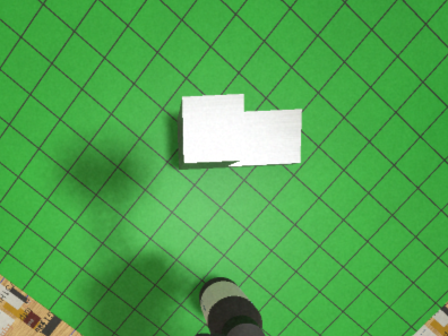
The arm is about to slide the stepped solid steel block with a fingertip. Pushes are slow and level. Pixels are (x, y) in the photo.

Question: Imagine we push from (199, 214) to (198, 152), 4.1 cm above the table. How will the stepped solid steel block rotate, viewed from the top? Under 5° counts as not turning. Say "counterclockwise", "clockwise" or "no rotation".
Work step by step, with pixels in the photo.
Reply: In the photo, it goes mostly up.
The center of mass is at (223, 138). Projected to the push's height, it's at (226, 134).
The push's line passes left of the center of mass.
Pushing up, left of the center of mass, turns it clockwise.
Answer: clockwise
